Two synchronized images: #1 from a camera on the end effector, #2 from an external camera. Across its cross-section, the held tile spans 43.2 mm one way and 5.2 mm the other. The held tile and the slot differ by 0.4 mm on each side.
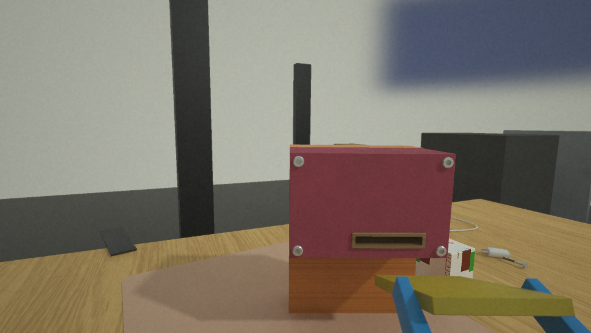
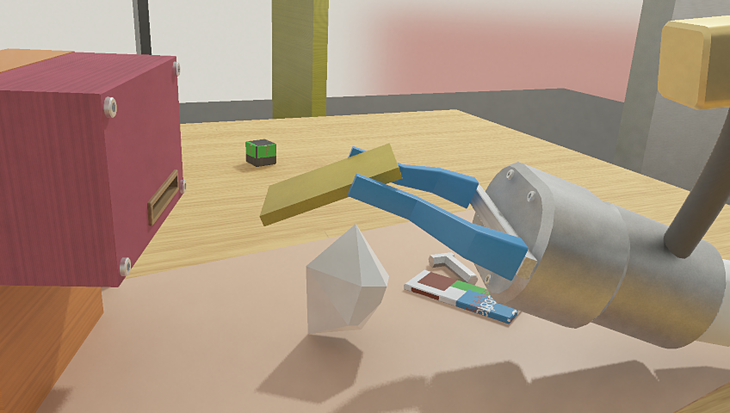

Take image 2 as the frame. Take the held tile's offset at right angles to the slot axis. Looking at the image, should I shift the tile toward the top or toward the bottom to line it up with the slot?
Shift it toward the top of the image.

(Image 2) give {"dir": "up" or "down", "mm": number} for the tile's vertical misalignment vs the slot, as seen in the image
{"dir": "down", "mm": 2.9}

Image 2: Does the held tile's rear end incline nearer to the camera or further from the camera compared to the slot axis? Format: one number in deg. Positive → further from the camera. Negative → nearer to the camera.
-8

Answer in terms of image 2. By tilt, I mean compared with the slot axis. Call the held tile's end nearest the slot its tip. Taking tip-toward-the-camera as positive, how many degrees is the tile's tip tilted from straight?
-8 degrees

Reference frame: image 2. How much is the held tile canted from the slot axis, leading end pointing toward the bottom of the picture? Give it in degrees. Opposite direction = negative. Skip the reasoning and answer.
21

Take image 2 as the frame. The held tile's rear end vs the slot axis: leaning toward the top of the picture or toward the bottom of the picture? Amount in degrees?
Up, 21°

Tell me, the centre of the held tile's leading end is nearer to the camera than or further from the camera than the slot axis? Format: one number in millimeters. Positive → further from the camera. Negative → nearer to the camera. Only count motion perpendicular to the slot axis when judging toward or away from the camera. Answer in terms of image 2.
0.8

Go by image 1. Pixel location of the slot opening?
(388, 241)

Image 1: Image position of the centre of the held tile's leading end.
(417, 280)

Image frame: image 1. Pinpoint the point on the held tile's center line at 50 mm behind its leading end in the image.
(478, 299)

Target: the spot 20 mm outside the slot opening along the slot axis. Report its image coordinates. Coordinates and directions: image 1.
(399, 254)

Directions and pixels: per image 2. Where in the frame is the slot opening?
(166, 195)

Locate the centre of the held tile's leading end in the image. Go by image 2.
(266, 204)

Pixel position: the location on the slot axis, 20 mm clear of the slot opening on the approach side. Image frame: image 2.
(211, 197)

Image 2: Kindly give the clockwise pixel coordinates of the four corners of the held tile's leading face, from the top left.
(269, 185), (273, 195), (263, 226), (259, 216)

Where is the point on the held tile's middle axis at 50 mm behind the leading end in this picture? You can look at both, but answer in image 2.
(369, 168)

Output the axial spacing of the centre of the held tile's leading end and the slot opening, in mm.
45.0 mm

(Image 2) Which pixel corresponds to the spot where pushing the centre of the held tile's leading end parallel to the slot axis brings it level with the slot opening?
(166, 202)

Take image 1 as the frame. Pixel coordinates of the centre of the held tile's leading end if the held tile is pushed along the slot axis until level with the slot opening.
(388, 245)
